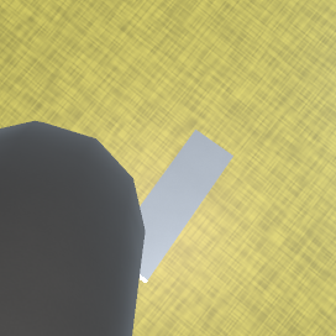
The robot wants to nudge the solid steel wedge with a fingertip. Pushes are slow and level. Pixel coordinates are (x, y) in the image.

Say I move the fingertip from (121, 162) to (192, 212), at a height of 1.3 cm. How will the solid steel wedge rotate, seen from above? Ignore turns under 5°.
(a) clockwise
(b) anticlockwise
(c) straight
a
